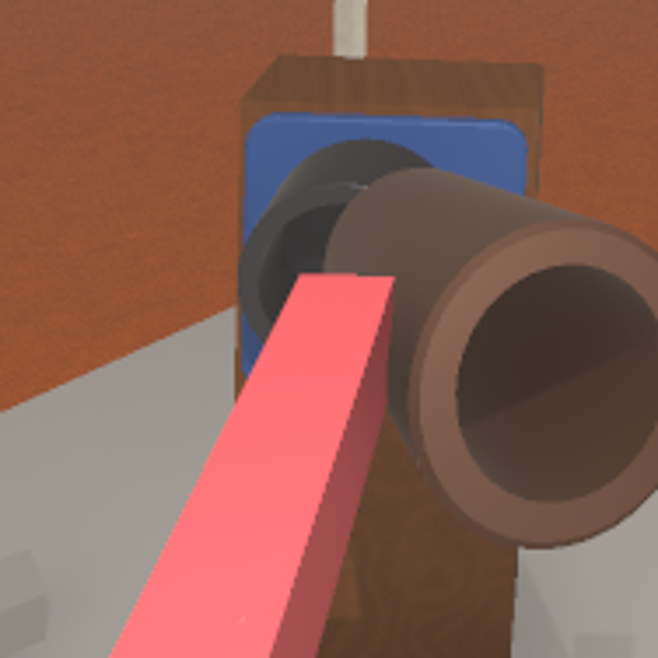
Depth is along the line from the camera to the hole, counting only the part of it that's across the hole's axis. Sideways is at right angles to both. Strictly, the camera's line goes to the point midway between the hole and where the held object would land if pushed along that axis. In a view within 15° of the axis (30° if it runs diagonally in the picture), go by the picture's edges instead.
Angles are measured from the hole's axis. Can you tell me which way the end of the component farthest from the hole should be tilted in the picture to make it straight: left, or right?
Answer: Left

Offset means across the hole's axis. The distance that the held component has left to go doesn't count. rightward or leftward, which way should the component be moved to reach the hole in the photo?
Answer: leftward

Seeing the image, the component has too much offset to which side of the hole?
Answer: The right

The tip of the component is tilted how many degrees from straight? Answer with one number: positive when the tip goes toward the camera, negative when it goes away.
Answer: -24°

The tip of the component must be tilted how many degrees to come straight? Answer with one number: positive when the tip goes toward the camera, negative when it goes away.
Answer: +24°

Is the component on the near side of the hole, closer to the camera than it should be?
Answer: Yes

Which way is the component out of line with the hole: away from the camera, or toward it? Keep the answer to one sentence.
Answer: It is out of line toward the camera.

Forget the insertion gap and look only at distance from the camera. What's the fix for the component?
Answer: Move it away from the camera.
